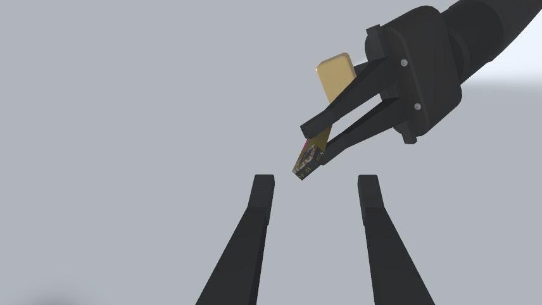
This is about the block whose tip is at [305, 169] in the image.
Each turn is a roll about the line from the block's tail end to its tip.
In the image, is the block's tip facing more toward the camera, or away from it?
Toward

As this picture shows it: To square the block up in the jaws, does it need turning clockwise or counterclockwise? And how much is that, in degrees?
21° clockwise
